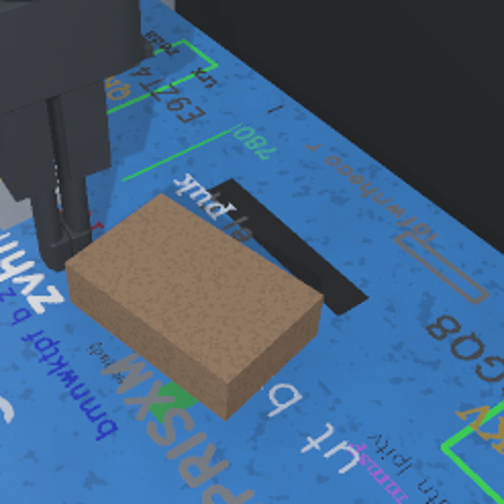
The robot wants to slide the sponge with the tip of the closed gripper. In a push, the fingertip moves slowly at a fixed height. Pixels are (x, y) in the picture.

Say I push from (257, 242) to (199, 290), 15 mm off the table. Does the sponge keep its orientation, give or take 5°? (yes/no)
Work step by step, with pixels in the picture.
In the picture, it goes mostly left.
The center of mass is at (191, 298).
The push's line passes through the center of mass.
Pushing left, through the center of mass, slides it with almost no turn.
Answer: yes
